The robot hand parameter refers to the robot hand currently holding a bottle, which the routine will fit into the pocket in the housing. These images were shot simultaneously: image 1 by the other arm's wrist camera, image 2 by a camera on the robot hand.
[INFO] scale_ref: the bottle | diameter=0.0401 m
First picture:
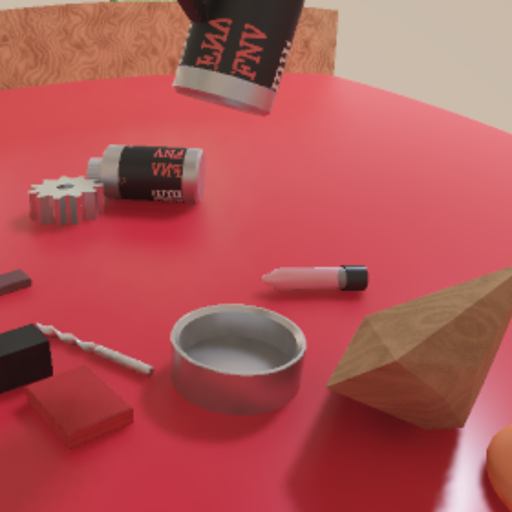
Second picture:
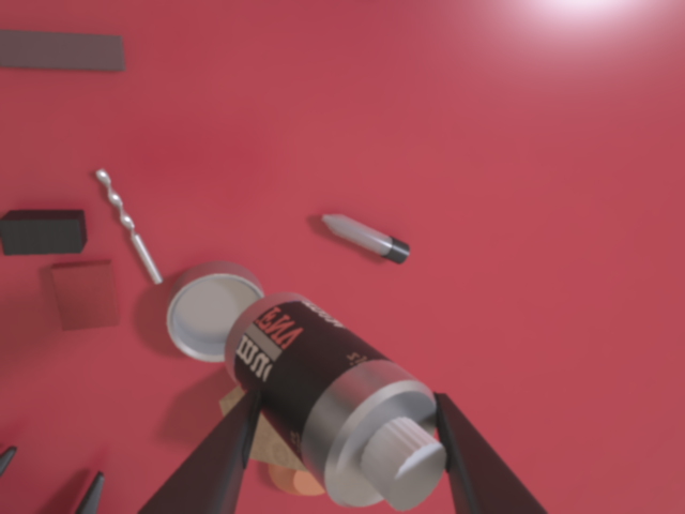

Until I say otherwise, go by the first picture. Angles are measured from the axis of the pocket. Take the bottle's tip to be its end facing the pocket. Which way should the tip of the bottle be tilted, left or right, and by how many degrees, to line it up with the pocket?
Right, 14 degrees

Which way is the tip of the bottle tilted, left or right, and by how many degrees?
Left, 14 degrees

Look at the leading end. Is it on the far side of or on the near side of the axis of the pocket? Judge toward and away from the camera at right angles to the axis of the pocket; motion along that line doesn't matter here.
far side

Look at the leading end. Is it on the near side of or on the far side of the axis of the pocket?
far side

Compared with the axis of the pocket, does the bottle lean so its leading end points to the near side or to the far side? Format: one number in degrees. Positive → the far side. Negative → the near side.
-13

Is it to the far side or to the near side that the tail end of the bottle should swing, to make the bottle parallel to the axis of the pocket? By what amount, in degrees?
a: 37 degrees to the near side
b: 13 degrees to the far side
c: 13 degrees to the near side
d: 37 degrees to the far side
c
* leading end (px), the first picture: [220, 103]
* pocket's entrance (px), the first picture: [238, 335]
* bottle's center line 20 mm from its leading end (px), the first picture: [233, 57]
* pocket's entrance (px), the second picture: [219, 319]
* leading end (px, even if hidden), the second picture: [271, 339]
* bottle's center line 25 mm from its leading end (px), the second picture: [306, 371]
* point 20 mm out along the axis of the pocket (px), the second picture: [221, 338]
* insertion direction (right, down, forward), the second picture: [-0.29, -0.37, 0.89]
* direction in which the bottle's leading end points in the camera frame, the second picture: [-0.58, -0.31, 0.75]
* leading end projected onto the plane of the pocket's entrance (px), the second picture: [246, 256]
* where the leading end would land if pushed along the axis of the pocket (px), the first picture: [213, 291]

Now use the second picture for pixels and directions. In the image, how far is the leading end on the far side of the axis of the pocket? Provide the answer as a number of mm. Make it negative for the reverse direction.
-34

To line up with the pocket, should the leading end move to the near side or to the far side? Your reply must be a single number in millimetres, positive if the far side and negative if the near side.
34
